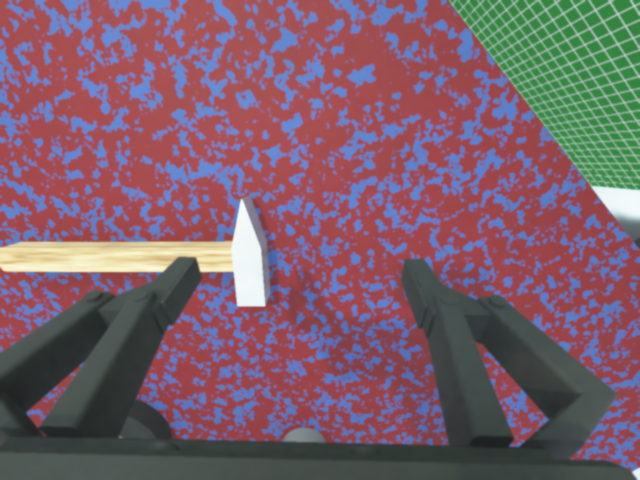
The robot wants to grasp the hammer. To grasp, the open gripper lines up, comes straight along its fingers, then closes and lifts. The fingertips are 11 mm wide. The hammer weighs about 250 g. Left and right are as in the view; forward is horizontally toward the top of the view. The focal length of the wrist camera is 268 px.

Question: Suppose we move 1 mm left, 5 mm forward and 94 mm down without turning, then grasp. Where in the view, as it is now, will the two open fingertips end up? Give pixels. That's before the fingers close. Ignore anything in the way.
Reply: (254, 214) and (366, 214)

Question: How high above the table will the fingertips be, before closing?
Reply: 7 mm

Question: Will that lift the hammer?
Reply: No.
